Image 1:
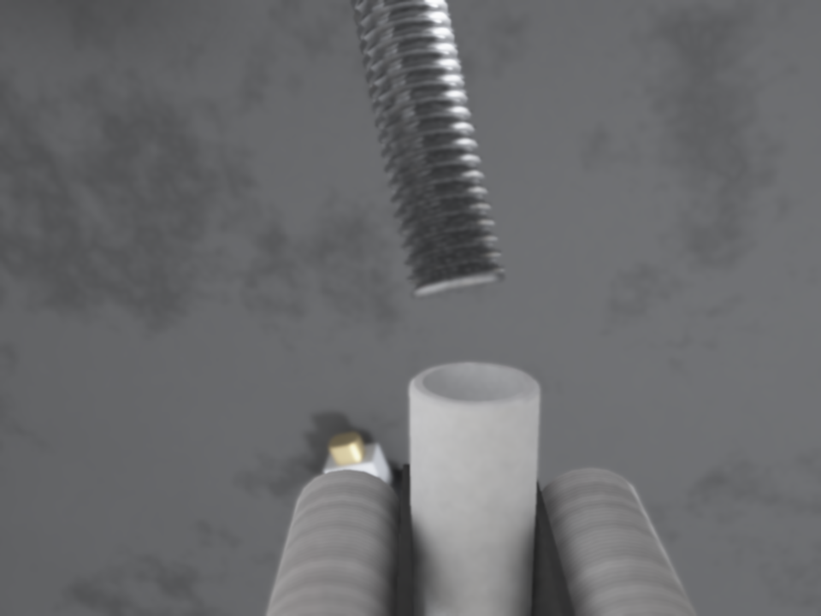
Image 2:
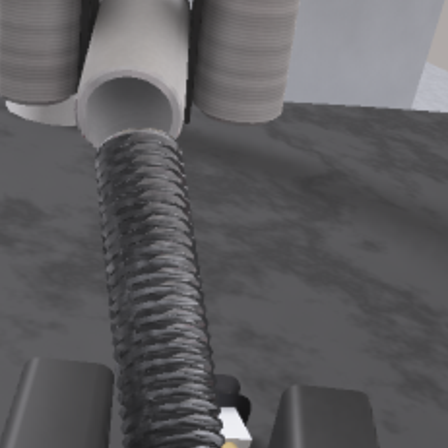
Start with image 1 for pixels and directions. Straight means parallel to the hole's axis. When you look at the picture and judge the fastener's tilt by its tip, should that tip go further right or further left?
The tip should go further left.

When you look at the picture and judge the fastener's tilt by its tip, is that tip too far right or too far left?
The tip is too far right.

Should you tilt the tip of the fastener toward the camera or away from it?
away

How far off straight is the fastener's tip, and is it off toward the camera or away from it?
18°, toward the camera

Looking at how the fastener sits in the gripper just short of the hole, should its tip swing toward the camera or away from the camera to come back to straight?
Its tip should swing 18° away from the camera.

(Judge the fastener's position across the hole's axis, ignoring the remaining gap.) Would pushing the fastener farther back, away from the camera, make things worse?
No

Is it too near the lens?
Yes

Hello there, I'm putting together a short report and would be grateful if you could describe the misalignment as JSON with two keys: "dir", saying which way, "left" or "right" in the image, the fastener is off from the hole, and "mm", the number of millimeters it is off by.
{"dir": "left", "mm": 1.7}
